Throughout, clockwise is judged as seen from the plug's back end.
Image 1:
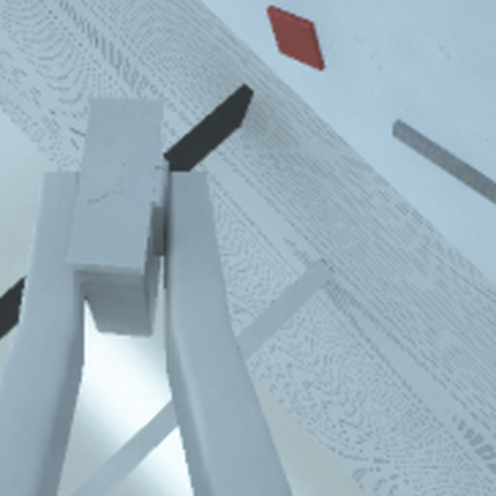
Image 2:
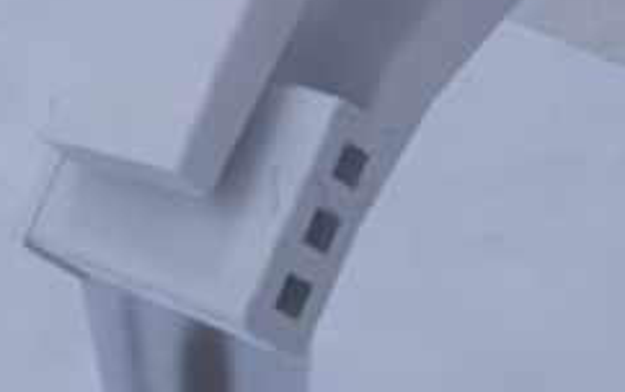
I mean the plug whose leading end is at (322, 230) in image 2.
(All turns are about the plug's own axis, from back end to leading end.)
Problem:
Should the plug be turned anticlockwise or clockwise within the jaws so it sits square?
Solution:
Anticlockwise
